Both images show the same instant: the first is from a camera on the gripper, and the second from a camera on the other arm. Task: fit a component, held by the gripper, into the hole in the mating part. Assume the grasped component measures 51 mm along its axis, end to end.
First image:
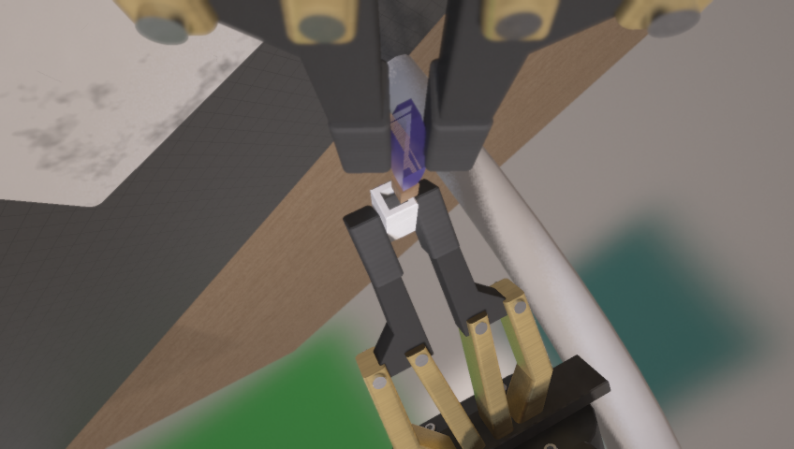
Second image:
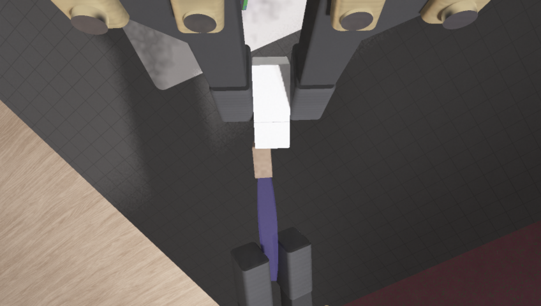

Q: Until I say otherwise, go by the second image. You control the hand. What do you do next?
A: Swing the component's back end 3 deg left and 5 deg to the far side, pivoting on its tip. Move the component 3.1 mm right. Then guide it straight in.
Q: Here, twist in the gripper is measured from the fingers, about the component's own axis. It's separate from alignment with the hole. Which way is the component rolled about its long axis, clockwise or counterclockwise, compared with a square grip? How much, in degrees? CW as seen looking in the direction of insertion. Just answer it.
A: 27 deg counterclockwise
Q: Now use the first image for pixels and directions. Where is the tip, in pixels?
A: (404, 191)
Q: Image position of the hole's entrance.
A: (394, 196)
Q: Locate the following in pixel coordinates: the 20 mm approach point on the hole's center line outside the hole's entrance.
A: (393, 165)
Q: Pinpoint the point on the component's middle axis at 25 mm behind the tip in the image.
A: (406, 160)
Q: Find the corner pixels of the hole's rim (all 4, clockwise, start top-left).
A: (379, 192), (398, 183), (408, 201), (389, 210)
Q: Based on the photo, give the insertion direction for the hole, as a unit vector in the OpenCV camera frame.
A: [-0.02, 0.31, 0.95]
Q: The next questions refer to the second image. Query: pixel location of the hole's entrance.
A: (271, 141)
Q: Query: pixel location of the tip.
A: (261, 143)
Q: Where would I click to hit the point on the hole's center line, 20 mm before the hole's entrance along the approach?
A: (272, 196)
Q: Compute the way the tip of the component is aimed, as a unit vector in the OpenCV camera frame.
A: [-0.06, -0.93, -0.37]
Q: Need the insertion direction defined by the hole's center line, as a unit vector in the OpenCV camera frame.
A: [-0.01, -0.89, -0.46]
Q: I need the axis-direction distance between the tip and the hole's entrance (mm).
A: 0.5
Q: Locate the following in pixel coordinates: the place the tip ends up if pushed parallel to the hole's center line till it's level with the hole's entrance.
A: (261, 142)
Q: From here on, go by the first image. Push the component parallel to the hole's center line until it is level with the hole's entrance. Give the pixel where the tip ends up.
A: (404, 192)
